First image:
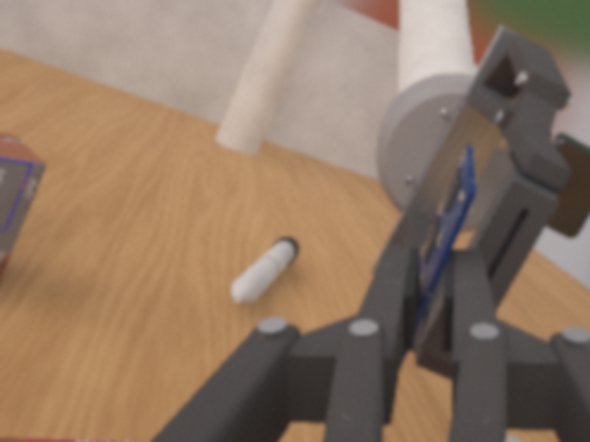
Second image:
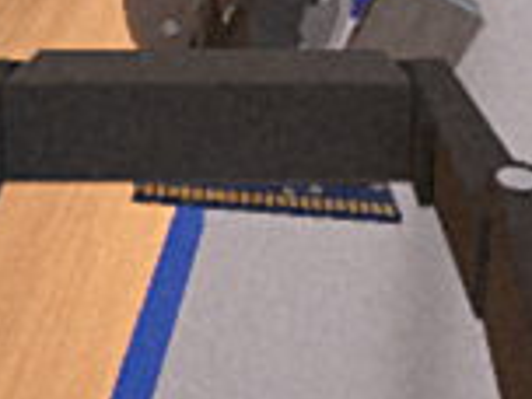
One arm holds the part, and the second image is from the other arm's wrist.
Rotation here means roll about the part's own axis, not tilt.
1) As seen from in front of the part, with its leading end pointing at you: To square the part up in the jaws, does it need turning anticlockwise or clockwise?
Clockwise

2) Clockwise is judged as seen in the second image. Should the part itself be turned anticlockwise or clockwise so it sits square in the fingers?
Clockwise

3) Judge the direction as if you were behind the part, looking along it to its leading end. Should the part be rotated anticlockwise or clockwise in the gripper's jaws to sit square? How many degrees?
Anticlockwise, 21°
